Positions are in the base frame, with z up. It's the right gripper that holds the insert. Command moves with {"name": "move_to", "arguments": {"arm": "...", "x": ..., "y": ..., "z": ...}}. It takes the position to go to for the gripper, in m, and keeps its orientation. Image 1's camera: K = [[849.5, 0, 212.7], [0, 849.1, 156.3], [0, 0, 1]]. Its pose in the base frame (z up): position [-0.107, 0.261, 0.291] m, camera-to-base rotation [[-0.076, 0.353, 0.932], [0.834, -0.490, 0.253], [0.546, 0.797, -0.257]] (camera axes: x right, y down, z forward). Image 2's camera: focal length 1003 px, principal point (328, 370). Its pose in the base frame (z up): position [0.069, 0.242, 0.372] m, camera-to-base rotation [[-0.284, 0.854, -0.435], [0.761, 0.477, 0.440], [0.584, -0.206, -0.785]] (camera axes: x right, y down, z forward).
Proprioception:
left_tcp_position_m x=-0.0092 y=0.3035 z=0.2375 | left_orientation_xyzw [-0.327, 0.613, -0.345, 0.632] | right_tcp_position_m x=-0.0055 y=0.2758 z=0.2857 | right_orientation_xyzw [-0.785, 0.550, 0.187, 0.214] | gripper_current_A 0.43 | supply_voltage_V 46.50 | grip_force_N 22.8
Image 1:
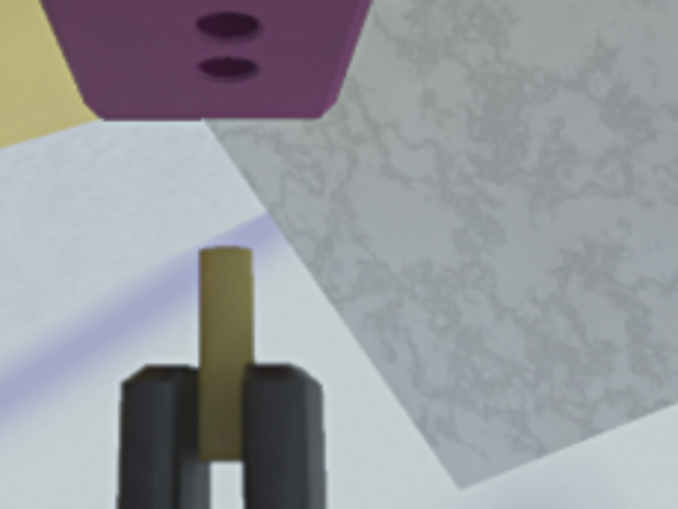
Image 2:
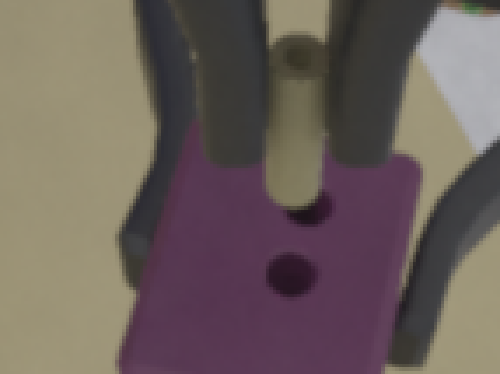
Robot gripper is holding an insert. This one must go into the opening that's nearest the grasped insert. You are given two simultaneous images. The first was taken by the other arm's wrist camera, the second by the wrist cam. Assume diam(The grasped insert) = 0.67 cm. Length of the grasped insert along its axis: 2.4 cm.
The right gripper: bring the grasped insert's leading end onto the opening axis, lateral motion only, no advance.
{"name": "move_to", "arguments": {"arm": "right", "x": -0.0057, "y": 0.2760, "z": 0.2859}}
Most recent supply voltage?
46.50 V
